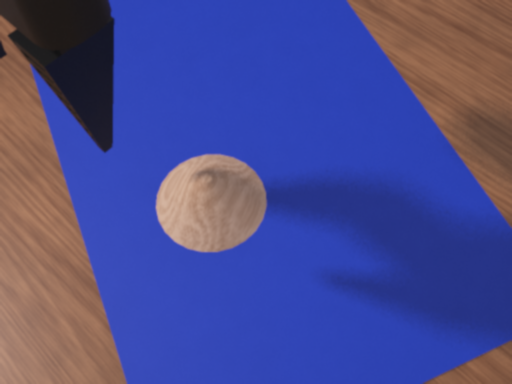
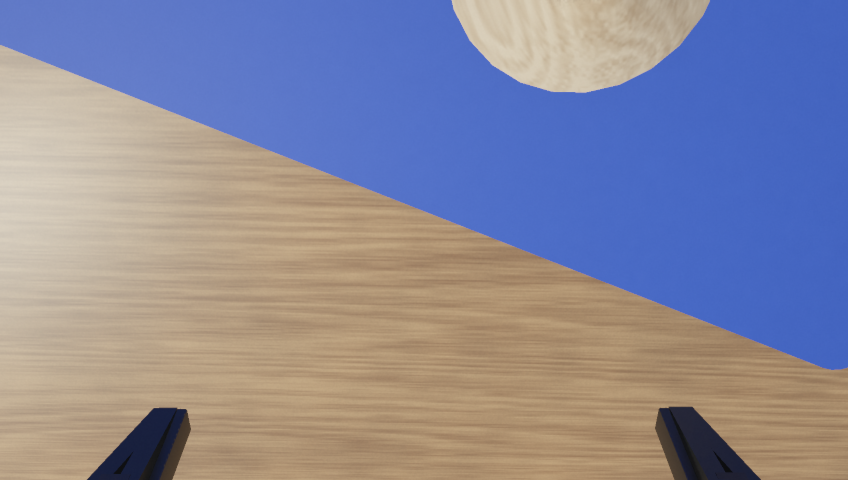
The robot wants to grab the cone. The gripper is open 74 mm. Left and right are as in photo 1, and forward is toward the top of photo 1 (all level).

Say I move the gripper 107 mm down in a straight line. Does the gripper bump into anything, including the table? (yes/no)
no
